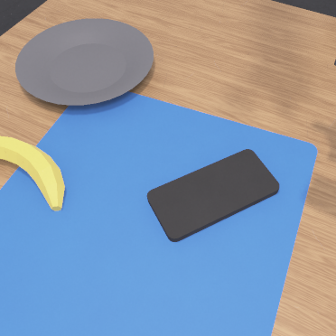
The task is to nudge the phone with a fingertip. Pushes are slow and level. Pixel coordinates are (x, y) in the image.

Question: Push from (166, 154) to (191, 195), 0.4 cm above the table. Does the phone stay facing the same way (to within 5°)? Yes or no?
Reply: No
